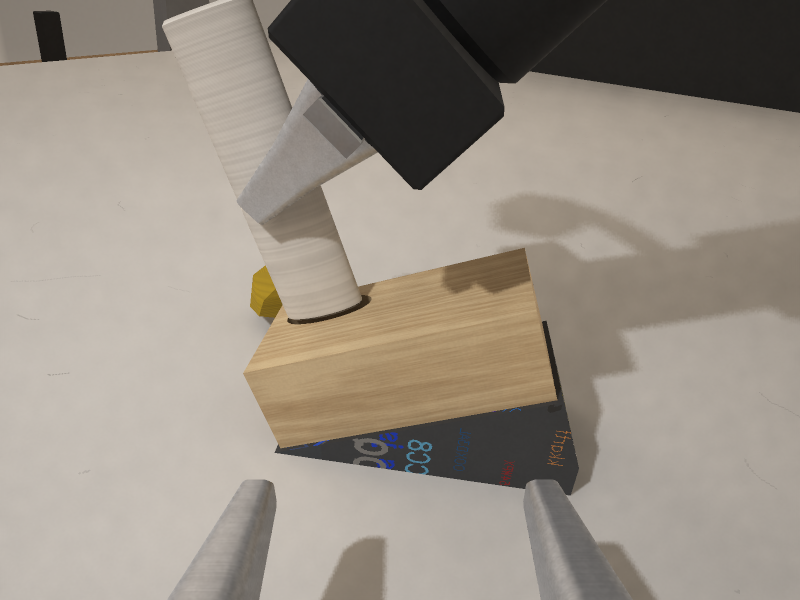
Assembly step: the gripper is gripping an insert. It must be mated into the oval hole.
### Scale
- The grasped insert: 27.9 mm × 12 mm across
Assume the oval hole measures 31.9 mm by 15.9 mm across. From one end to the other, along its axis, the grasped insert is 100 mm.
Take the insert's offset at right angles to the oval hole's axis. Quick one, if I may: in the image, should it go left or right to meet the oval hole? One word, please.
right
